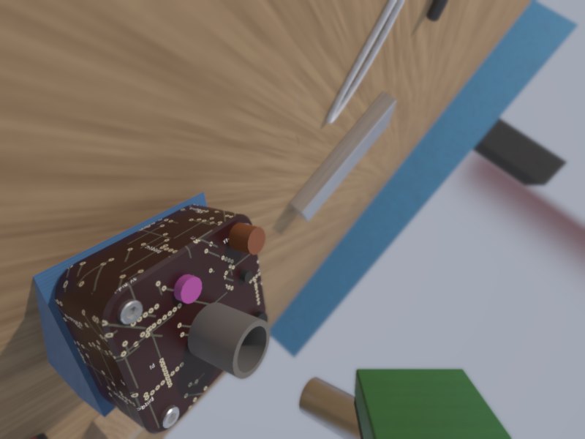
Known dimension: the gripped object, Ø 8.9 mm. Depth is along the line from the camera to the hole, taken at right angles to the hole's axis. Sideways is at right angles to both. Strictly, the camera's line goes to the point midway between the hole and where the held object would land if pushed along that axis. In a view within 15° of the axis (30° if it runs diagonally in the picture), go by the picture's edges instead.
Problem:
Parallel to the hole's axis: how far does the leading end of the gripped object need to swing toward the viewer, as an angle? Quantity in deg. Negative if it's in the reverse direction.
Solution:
10
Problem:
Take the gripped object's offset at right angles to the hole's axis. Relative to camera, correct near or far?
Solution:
Near
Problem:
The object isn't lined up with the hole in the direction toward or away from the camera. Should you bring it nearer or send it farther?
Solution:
Nearer
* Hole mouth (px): (252, 349)
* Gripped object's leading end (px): (310, 395)
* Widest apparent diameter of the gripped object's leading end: 40 px
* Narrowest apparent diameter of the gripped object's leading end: 18 px
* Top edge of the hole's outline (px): (262, 327)
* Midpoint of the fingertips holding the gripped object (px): (403, 420)
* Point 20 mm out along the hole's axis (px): (324, 381)
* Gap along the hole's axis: 14 mm
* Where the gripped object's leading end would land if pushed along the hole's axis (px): (263, 372)
